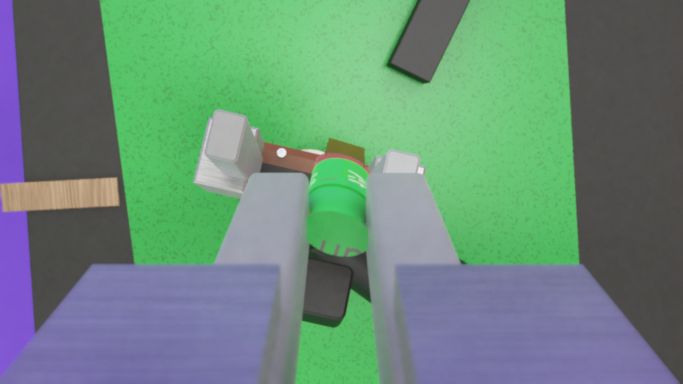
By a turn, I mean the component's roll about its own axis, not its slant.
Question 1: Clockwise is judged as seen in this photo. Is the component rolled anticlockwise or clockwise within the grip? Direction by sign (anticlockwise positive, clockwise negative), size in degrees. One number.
-17
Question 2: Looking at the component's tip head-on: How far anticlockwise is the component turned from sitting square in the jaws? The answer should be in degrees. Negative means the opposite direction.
17
